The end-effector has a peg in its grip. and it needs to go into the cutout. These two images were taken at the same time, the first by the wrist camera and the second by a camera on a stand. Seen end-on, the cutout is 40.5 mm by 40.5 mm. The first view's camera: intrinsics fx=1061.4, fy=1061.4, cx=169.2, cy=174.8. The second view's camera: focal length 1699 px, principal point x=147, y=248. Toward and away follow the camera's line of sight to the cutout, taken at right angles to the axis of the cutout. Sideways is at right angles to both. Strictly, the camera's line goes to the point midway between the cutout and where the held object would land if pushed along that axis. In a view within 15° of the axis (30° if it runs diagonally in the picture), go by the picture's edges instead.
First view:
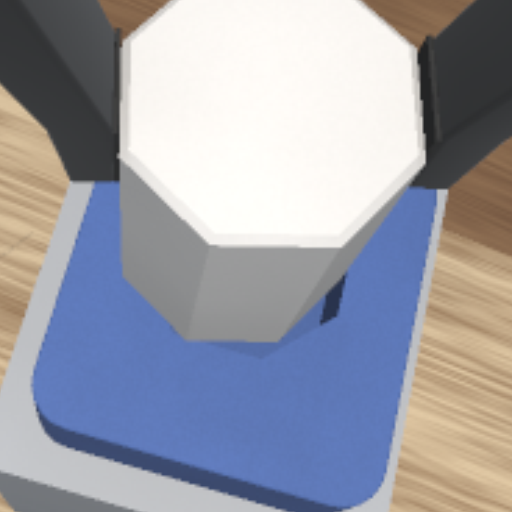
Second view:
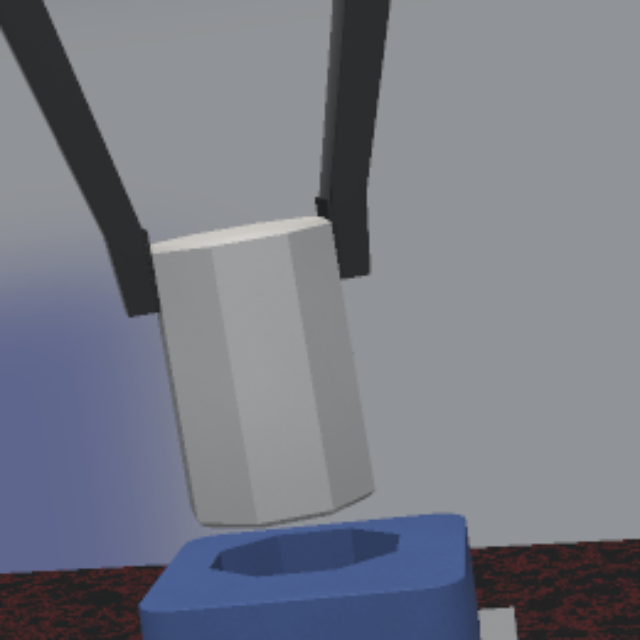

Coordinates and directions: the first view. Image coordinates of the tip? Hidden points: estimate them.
x=230, y=236
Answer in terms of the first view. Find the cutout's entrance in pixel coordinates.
x=243, y=245
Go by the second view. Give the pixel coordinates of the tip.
x=282, y=504
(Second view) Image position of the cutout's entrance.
x=305, y=551
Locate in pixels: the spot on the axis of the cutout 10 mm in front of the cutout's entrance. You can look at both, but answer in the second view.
x=299, y=506
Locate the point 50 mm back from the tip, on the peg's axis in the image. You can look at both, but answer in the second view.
x=243, y=278
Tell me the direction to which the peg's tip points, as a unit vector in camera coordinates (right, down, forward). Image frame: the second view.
[0.17, 0.98, 0.05]
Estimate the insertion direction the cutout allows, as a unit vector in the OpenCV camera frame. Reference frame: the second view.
[0.13, 0.99, 0.02]
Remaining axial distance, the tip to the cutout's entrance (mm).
11 mm
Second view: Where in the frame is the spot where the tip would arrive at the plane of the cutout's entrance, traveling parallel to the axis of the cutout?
x=289, y=555
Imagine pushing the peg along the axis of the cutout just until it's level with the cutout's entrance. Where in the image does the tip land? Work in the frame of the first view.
x=222, y=255
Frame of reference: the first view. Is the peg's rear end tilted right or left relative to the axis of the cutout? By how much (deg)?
Left, 1 deg
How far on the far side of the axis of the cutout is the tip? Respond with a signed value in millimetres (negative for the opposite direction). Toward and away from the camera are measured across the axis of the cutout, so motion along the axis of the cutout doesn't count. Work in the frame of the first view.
-3
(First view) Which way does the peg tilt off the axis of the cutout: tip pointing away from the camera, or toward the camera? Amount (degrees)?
Away, 2 deg
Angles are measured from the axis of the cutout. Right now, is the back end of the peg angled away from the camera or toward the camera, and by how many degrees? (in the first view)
Toward the camera, 2 degrees
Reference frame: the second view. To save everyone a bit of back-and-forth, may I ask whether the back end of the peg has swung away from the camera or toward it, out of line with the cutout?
Toward
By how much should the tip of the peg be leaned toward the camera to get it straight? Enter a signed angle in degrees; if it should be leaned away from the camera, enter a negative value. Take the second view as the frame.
2°
